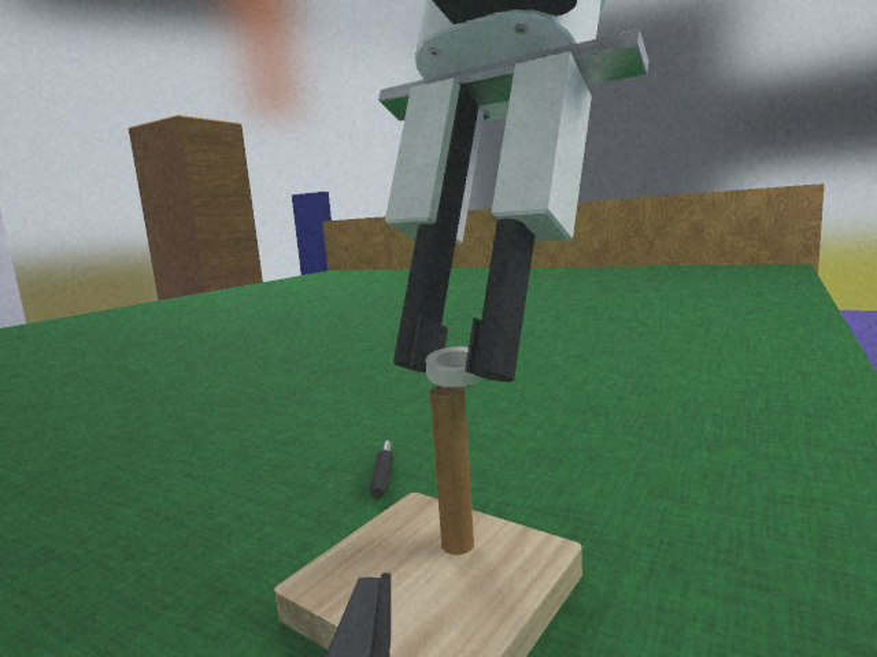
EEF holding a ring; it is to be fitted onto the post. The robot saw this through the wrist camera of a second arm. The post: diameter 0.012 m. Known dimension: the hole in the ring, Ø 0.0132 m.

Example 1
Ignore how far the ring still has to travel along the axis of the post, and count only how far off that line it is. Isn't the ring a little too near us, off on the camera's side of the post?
No
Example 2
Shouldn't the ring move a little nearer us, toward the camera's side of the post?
Yes
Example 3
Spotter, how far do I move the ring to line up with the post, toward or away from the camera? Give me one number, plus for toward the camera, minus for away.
+3 mm
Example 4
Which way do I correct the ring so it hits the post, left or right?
left
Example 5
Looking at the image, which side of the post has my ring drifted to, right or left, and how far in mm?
Right, 3 mm
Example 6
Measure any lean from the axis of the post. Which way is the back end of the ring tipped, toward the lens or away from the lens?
Toward the lens
